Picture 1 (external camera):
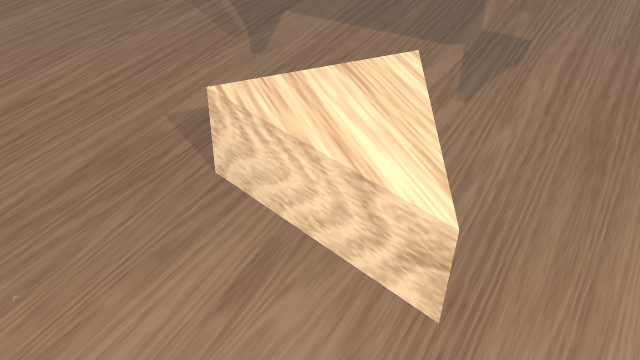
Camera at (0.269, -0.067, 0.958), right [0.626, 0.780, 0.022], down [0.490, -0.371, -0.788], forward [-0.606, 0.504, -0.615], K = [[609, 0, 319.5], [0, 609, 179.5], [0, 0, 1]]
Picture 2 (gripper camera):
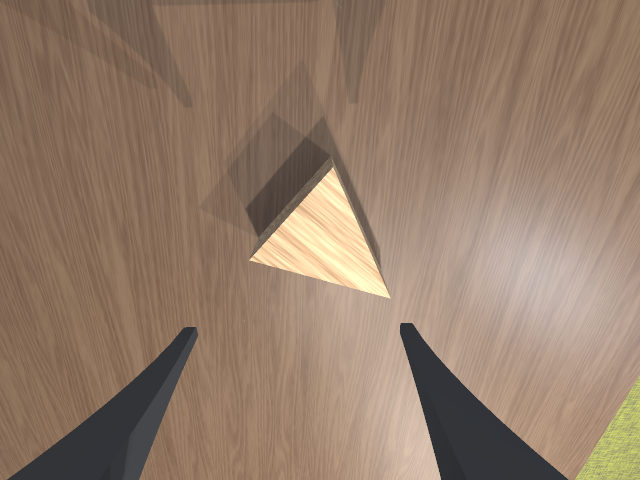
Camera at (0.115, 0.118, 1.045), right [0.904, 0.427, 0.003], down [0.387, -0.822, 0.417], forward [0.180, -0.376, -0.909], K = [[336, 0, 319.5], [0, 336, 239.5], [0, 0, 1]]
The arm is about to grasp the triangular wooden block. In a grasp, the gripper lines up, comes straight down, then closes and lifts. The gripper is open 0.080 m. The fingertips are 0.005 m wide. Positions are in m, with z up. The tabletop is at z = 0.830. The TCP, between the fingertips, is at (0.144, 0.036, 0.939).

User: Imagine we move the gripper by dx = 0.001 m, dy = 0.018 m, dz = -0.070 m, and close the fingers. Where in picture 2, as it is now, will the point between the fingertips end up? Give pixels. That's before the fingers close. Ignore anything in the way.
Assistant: (319, 225)

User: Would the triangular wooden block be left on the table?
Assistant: Yes.
